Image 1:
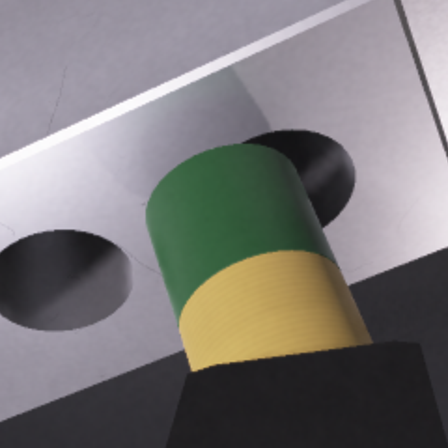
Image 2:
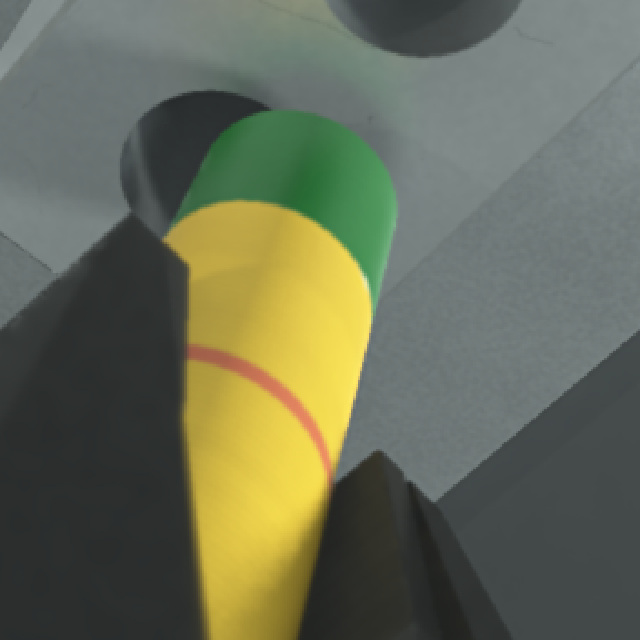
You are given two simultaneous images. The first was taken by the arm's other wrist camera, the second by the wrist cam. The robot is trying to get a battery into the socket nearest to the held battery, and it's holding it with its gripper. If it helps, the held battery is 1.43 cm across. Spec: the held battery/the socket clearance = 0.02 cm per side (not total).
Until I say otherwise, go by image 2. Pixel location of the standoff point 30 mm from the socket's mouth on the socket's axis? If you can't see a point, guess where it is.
(146, 466)

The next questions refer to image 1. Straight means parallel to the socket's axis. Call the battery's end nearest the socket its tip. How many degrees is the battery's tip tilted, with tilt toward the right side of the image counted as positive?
-5°

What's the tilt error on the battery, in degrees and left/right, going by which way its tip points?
5° left

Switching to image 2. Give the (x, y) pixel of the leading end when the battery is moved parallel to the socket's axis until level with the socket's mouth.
(300, 175)

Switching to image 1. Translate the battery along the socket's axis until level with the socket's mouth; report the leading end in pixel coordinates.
(216, 179)

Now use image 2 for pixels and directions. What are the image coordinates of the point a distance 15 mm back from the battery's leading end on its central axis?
(251, 322)

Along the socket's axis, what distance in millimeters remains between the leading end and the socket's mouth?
2.8 mm

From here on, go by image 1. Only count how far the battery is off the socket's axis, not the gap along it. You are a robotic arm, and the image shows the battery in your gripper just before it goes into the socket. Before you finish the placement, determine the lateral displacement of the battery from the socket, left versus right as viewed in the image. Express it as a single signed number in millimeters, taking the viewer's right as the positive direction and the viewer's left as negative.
-5.2 mm

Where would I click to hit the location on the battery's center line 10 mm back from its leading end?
(253, 284)

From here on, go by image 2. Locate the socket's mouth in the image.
(216, 178)

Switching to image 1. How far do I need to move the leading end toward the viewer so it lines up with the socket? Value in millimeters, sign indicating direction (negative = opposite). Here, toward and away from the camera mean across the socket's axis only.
-3.6

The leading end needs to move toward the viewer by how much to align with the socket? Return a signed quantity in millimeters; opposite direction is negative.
-3.6

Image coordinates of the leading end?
(221, 200)

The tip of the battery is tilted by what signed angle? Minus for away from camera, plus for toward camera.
+5°

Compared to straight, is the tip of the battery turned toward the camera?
Yes

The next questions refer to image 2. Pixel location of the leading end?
(297, 196)

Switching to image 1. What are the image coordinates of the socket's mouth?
(278, 191)
